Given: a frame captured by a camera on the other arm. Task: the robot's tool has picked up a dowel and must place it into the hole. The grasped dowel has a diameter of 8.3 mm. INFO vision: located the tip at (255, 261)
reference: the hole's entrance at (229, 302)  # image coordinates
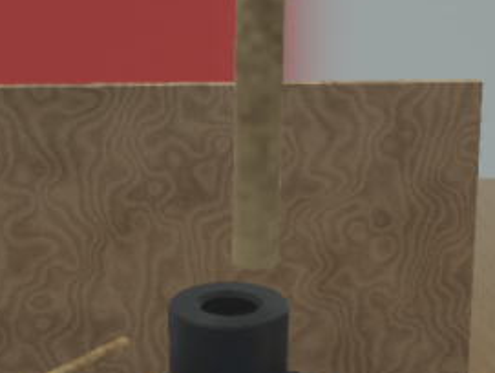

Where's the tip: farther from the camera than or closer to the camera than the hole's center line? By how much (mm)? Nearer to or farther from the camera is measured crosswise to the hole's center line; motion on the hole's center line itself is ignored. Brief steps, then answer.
Tip at (255, 261), hole at (229, 302)
Gap along the axis ≈ 7.9 mm
Pushed straight in, it lands at (254, 303)
Its miss has a component of 0.8 px closer to the camera
Scale that way ≈ 2.14 px/mm
Offset = 0.8 / 2.14 = 0.4 mm
Answer: 0.4 mm closer
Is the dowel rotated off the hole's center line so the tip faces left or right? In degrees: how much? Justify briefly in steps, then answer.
Tip at (255, 261)
30 mm back along its center line: (258, 93)
If it were straight, that would be at (258, 93)
The difference has a component of 0.0 px right
At about 5.86 px/mm, that's 0.0 / 5.86 = 0.0 mm
Its rear end leans asin(0.0 / 30) = 0° that way
Answer: 0°
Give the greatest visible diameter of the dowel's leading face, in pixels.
47
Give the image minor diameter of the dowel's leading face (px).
16
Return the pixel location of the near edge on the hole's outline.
(228, 313)
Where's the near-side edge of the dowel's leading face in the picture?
(255, 269)
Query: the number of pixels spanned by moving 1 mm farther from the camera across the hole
2.1
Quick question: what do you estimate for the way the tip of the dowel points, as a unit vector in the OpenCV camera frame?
[-0.02, 0.98, 0.19]
